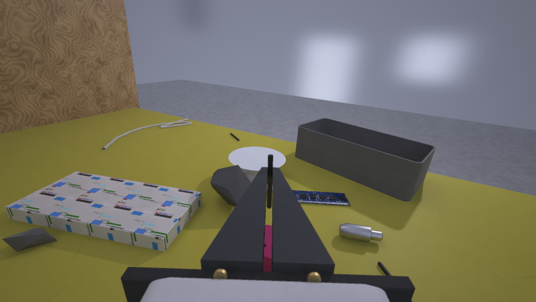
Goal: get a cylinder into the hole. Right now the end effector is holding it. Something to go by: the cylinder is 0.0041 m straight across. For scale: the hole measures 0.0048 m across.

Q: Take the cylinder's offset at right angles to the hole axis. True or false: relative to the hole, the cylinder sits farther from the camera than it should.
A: False
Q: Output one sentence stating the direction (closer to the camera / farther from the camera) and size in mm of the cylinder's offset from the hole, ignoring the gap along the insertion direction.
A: The cylinder is 1.9 mm closer to the camera.
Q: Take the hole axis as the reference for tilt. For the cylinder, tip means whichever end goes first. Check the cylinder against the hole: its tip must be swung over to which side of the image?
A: Left
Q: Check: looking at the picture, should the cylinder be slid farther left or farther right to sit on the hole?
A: Farther left
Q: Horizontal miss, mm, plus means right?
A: 2.0 mm
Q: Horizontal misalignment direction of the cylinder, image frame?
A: right
